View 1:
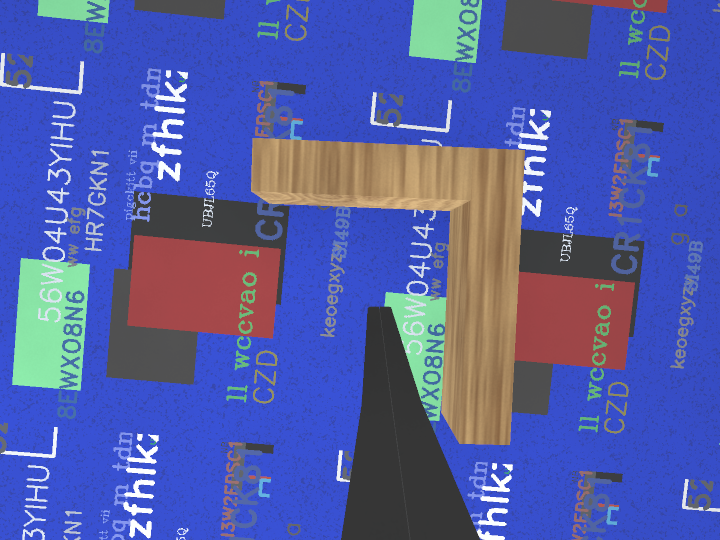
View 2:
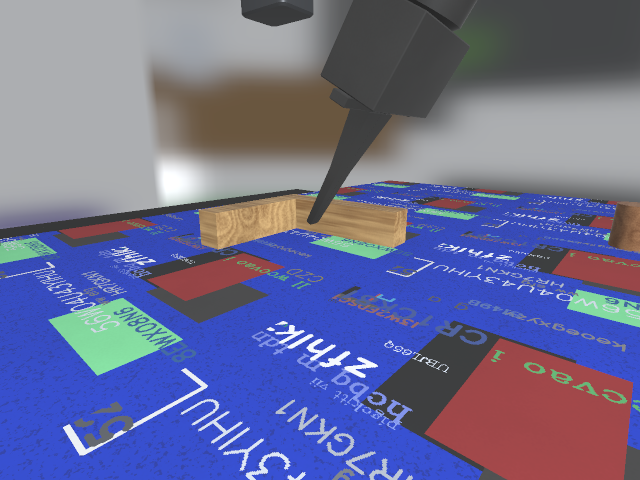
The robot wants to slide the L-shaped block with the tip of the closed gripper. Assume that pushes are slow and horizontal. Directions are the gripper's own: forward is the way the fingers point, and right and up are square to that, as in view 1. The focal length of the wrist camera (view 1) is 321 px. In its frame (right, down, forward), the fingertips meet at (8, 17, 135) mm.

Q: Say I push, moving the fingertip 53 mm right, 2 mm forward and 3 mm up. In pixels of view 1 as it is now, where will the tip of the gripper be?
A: (504, 298)

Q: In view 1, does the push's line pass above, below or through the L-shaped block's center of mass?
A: Below it

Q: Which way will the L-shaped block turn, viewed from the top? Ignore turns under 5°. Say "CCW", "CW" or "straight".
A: CCW
